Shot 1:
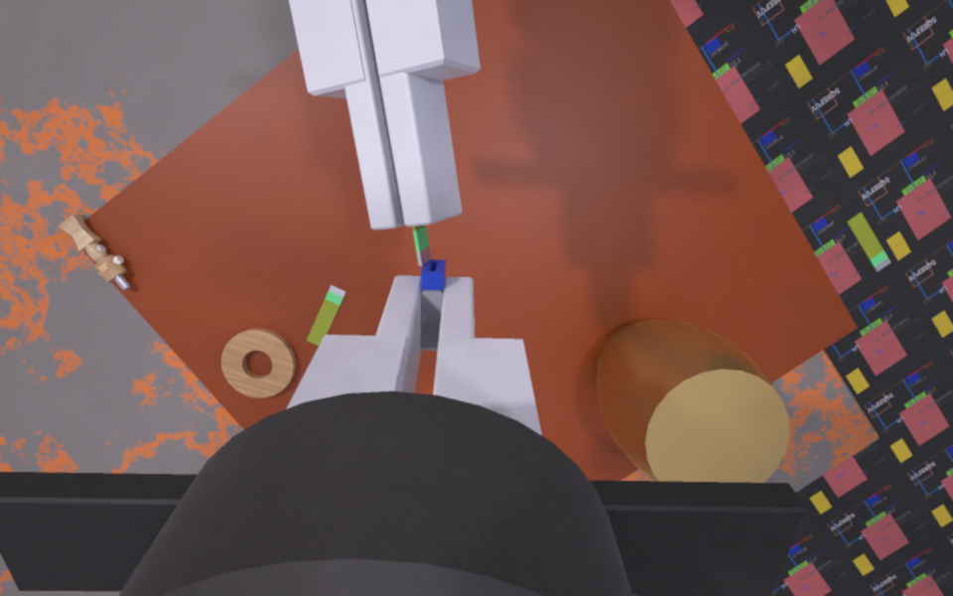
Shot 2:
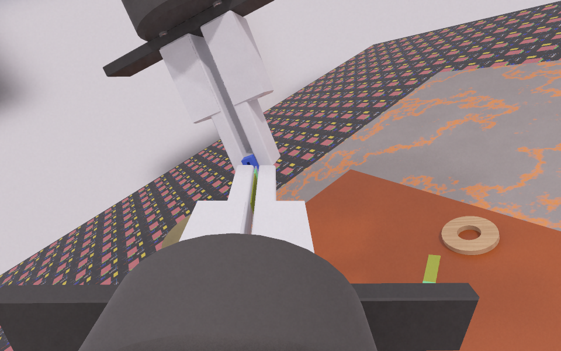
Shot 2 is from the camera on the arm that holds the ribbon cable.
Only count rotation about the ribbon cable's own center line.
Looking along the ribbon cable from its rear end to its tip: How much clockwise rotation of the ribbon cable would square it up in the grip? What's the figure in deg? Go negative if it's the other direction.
12
